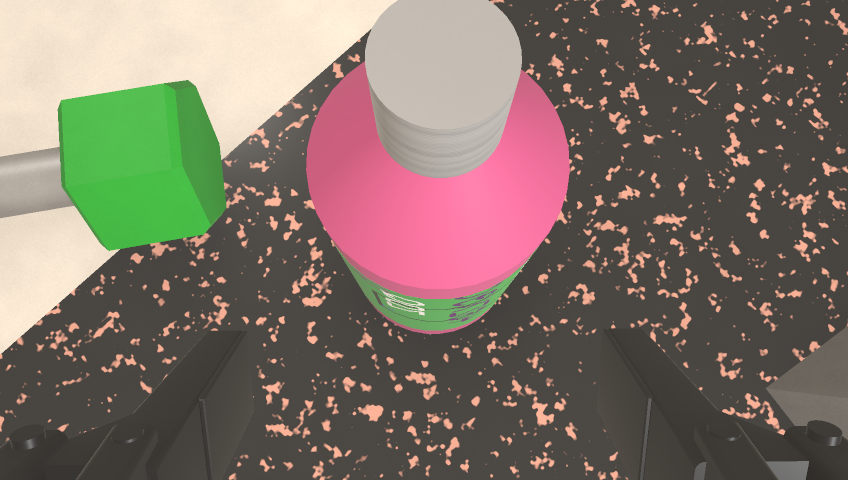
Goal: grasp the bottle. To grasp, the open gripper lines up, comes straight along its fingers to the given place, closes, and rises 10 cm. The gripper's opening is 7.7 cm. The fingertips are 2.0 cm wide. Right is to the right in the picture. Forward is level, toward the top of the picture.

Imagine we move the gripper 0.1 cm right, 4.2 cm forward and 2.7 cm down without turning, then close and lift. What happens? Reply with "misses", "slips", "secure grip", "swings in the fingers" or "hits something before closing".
secure grip

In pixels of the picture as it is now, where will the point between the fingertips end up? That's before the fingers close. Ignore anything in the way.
[428, 218]

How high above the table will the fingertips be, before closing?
10.2 cm

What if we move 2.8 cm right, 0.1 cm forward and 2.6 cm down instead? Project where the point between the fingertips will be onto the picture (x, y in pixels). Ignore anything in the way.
[530, 371]

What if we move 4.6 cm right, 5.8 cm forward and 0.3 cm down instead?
[611, 132]
